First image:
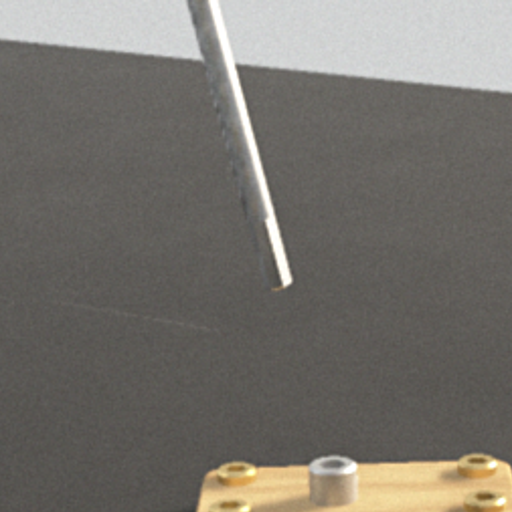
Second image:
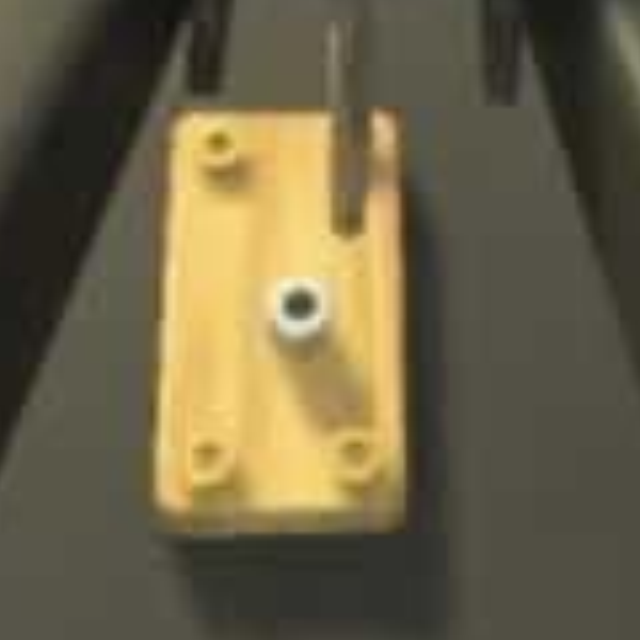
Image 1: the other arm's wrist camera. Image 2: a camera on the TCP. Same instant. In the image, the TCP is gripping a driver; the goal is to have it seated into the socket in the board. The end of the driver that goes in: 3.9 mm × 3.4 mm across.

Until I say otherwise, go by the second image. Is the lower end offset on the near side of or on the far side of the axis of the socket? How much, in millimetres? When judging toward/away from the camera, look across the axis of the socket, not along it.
6.3 mm to the near side

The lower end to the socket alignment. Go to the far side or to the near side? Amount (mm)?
6.3 mm to the far side
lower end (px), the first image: (279, 286)
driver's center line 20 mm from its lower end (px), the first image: (241, 149)

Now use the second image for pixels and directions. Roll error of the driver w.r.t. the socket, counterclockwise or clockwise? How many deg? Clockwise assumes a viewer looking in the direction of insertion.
Unclear from this view: probably between 30° clockwise and 5° counterclockwise. A closer look or another angle would help.
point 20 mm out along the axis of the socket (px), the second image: (300, 212)
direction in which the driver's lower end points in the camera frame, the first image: [0.24, 0.89, 0.39]
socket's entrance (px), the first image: (332, 464)
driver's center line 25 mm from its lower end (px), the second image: (351, 137)
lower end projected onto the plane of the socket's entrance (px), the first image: (289, 476)

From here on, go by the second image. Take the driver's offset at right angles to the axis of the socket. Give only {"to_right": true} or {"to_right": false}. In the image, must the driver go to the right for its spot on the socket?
{"to_right": false}
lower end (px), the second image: (347, 222)
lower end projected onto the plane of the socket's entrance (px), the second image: (341, 357)

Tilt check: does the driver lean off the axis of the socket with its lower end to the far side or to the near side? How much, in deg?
12° to the far side

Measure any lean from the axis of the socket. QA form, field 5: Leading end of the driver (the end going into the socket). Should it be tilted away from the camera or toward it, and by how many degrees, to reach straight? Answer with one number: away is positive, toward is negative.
-12°
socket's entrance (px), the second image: (299, 304)

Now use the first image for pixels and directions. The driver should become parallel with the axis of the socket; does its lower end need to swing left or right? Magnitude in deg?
12° left

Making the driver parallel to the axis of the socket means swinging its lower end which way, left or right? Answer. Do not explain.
left
